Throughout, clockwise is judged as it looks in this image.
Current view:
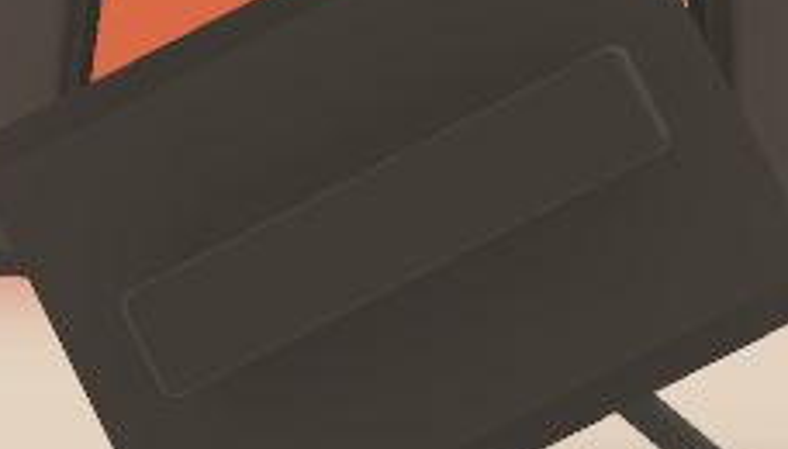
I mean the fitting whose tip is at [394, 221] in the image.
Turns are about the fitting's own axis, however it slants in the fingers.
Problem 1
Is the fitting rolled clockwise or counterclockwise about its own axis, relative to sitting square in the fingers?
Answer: Counterclockwise
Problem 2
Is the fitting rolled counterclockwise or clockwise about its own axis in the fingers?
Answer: Counterclockwise
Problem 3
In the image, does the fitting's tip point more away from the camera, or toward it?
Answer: Toward
